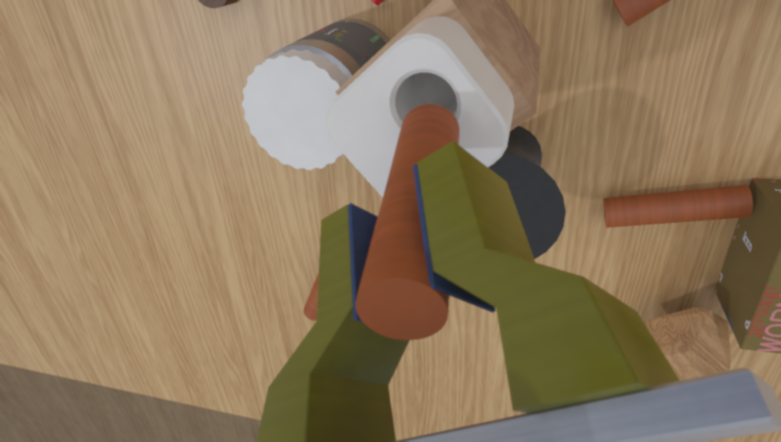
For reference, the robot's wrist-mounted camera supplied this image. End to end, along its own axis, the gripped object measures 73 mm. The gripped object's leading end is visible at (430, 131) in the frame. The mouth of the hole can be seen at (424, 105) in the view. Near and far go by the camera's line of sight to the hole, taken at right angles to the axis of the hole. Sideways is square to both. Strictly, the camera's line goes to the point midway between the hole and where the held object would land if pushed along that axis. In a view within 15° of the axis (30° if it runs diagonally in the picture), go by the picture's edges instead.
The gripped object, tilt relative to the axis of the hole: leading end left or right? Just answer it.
Left

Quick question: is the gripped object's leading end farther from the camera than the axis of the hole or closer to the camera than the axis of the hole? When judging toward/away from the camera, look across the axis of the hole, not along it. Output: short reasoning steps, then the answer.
Leading end at (430, 131), hole at (424, 105)
Gap along the axis ≈ 5.8 mm
Pushed straight in, it lands at (433, 124)
Its miss has a component of 11.3 px farther from the camera
Scale that way ≈ 2.98 px/mm
Offset = 11.3 / 2.98 = 3.8 mm
=> Farther

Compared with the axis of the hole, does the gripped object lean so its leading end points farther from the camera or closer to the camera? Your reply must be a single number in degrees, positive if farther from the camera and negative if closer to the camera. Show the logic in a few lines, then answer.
Leading end at (430, 131)
50 mm back along its center line: (413, 235)
If it were straight, that would be at (386, 211)
The difference has a component of 8.8 px farther from the camera
At about 3.59 px/mm, that's 8.8 / 3.59 = 2.5 mm
Its tail end leans asin(2.5 / 50) = 3° that way, so its leading end points closer to the camera
=> -3
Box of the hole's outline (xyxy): [393, 73, 456, 135]
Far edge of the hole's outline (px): (409, 131)
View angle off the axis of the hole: 22°
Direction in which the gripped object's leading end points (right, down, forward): [0.13, -0.62, 0.77]
